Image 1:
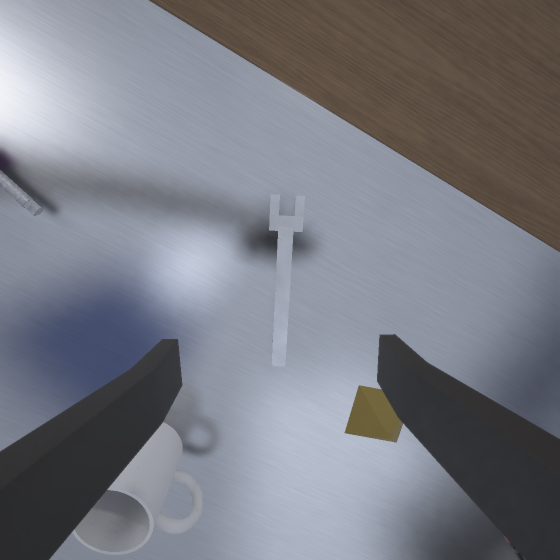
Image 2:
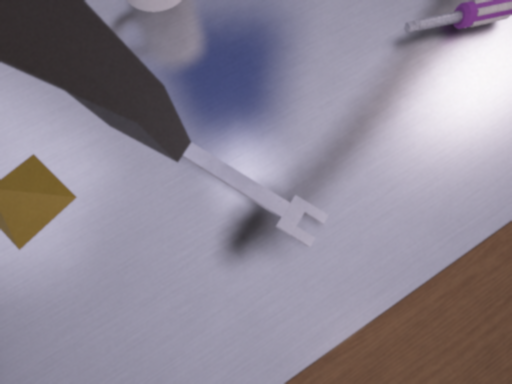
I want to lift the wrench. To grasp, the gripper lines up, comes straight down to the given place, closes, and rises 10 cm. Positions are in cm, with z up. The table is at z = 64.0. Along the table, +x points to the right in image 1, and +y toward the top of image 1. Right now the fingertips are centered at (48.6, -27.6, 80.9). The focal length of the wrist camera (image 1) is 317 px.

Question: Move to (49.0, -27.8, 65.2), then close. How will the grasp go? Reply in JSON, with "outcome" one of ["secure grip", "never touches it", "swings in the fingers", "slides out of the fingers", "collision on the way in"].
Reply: {"outcome": "never touches it"}

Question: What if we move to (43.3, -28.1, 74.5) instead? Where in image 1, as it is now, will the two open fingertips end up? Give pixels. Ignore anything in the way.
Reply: (124, 320) and (258, 317)

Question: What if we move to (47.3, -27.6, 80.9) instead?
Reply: (147, 362) and (345, 358)

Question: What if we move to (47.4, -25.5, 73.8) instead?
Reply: (191, 276) and (324, 273)

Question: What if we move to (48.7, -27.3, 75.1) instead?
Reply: (211, 310) and (350, 308)
